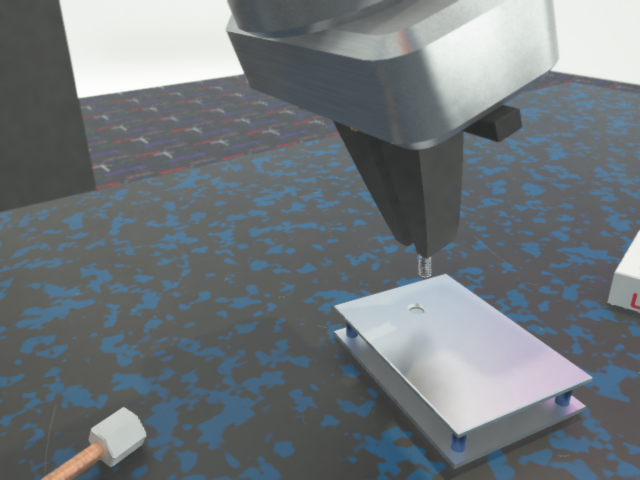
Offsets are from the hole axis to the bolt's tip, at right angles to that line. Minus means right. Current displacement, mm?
-2.2 mm
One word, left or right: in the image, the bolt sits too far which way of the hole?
right
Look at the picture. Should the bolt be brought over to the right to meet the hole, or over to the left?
left
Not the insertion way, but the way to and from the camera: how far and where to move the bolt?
1.9 mm closer to the camera
